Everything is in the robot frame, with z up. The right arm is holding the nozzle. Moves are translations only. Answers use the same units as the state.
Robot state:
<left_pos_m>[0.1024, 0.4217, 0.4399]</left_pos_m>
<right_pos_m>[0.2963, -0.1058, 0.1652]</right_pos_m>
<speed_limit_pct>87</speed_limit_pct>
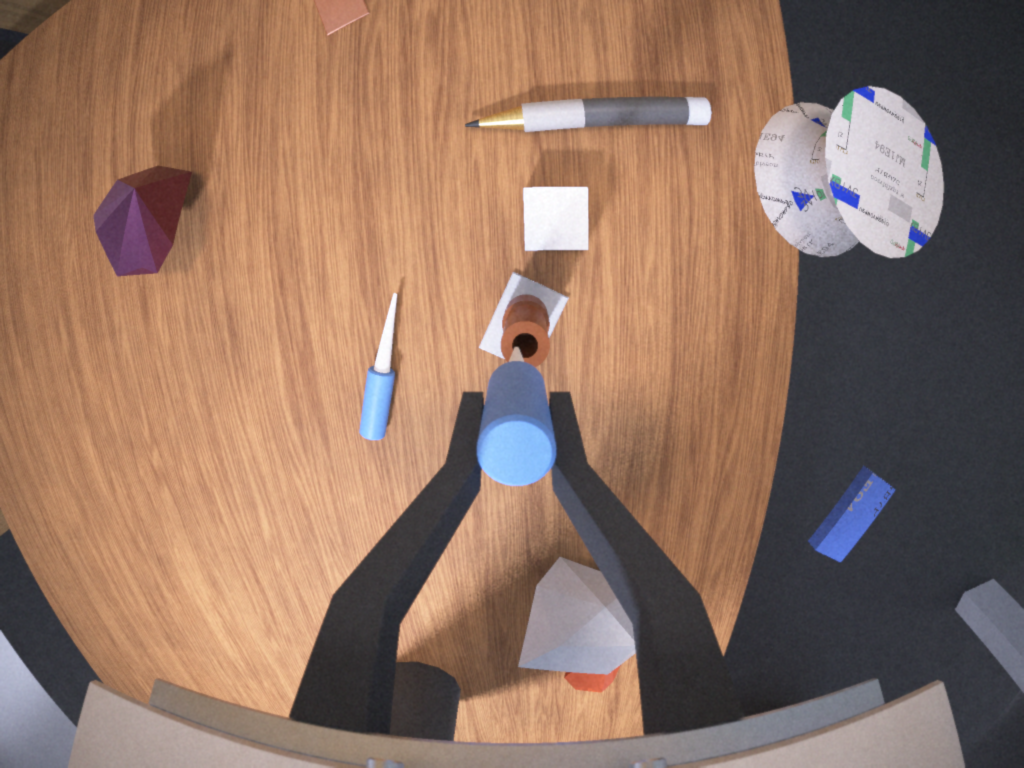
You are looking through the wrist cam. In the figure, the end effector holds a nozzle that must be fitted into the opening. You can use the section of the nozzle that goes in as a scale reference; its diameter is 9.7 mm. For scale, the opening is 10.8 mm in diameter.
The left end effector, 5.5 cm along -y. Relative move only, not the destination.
[0.0000, -0.0550, 0.0000]
